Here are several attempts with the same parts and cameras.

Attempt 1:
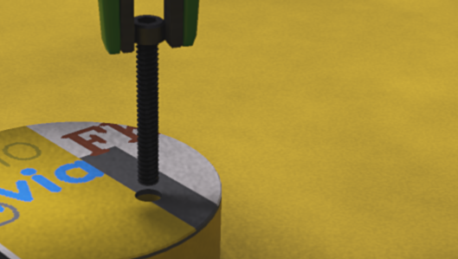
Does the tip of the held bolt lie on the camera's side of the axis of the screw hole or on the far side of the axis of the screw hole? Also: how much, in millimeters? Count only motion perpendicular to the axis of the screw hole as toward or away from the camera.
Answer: 0.0 mm

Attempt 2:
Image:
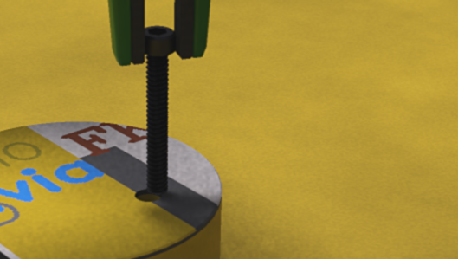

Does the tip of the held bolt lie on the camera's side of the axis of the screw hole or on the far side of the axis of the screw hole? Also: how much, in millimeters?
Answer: Far side, 0.5 mm

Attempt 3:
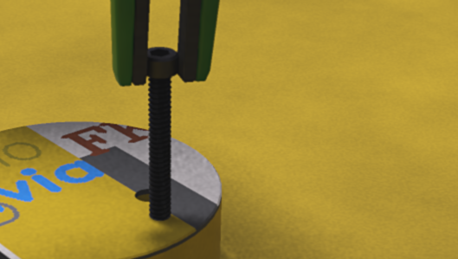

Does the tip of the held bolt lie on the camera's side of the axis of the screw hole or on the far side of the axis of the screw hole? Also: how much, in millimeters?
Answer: Camera's side, 8.0 mm

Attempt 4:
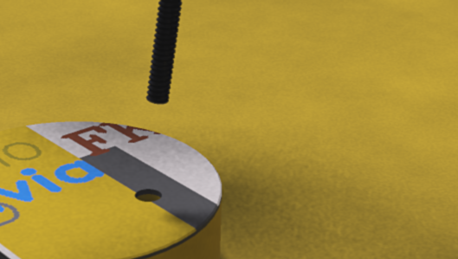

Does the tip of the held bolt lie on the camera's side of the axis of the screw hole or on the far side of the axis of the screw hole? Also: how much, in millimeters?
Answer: Camera's side, 5.5 mm

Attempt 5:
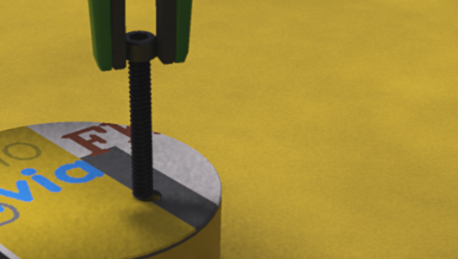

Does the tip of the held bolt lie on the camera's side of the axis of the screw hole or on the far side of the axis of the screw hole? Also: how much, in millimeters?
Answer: Camera's side, 0.6 mm

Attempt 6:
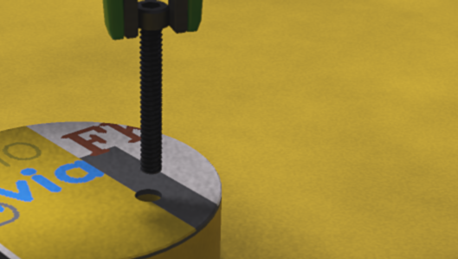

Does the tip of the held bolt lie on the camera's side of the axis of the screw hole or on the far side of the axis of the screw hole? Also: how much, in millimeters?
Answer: Camera's side, 1.6 mm

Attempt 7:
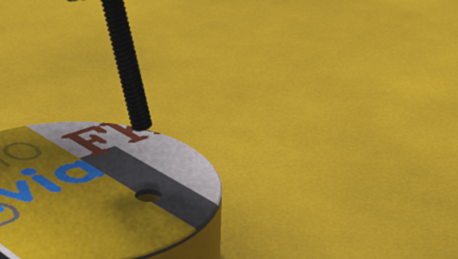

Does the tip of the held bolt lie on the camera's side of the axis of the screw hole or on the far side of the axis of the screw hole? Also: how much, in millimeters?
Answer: Far side, 4.6 mm

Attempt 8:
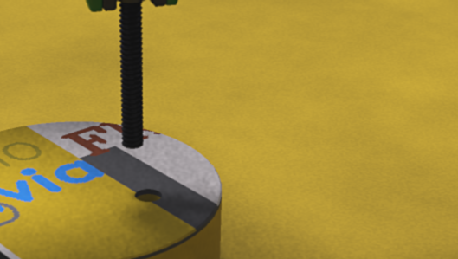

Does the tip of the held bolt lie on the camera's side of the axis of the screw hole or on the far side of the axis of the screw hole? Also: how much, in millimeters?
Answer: Far side, 0.9 mm
